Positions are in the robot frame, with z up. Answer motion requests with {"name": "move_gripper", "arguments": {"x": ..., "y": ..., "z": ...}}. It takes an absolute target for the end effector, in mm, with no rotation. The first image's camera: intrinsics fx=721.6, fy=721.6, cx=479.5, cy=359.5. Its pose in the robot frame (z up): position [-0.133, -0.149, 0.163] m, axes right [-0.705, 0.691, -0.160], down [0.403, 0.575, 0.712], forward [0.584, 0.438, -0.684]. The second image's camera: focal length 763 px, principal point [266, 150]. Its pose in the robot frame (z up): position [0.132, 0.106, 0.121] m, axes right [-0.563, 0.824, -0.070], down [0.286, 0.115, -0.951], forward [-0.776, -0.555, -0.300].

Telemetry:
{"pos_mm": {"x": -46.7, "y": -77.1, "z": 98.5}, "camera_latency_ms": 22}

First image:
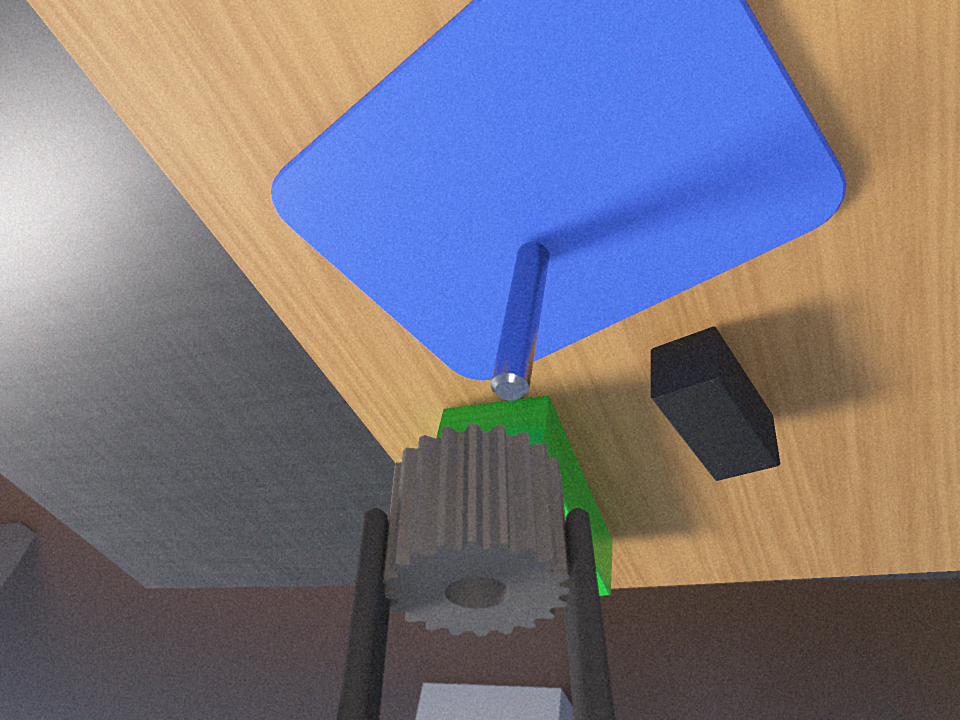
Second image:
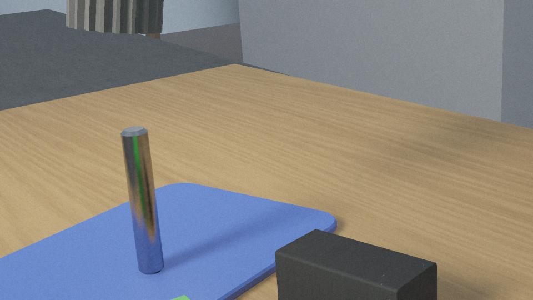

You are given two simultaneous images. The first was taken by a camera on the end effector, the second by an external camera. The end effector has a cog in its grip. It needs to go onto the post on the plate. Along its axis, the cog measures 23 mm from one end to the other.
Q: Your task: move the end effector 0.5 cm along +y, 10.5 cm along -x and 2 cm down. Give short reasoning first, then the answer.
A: Now at {"x": -46.7, "y": -77.1, "z": 98.5}
Move by {"x": -105.0, "y": 5.0, "z": -20.0}
x: -46.7 - 105.0 = -151.7
y: -77.1 + 5.0 = -72.1
z: 98.5 - 20.0 = 78.5
=> {"name": "move_gripper", "arguments": {"x": -151.7, "y": -72.1, "z": 78.5}}
